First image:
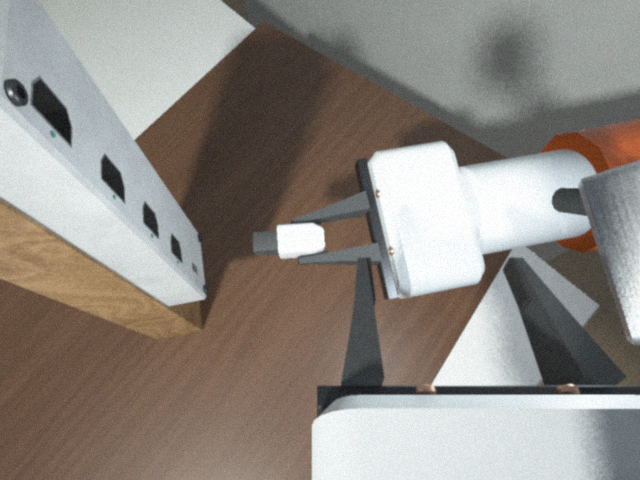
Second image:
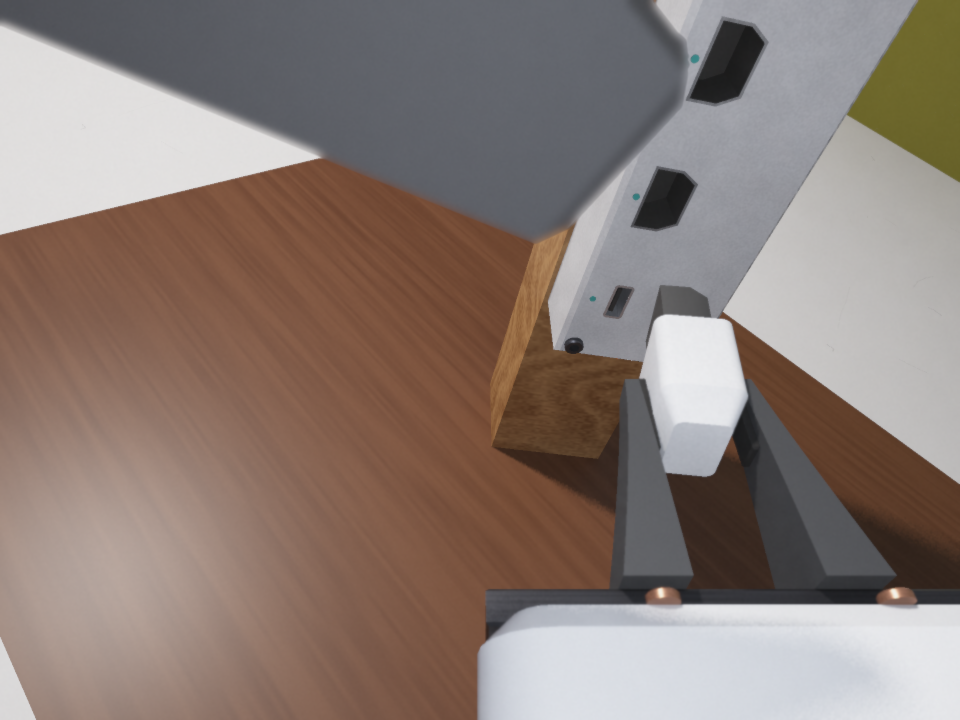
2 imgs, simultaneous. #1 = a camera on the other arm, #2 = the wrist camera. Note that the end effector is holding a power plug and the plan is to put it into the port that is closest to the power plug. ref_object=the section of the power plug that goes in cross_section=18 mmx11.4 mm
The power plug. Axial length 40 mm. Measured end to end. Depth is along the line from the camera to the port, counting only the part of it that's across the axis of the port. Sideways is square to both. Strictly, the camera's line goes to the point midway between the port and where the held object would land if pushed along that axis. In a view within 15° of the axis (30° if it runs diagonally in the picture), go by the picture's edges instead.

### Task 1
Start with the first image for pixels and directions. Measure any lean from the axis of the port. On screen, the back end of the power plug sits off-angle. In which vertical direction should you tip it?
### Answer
Up
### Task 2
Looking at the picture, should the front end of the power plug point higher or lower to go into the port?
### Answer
lower
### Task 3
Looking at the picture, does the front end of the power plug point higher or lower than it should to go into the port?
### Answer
higher
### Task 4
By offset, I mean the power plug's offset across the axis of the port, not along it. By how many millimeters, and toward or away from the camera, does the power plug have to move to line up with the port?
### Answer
2.2 mm toward the camera.
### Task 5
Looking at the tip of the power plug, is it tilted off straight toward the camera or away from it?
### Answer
Away
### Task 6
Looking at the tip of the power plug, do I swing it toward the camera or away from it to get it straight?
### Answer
Toward
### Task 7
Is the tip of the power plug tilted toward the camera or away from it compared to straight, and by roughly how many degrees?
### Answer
Away from the camera, 2°
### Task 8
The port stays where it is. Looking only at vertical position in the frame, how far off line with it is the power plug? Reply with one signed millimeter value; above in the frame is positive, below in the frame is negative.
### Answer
-6.1 mm
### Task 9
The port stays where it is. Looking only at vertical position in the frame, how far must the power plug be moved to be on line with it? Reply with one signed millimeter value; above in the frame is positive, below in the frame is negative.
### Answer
+6.1 mm
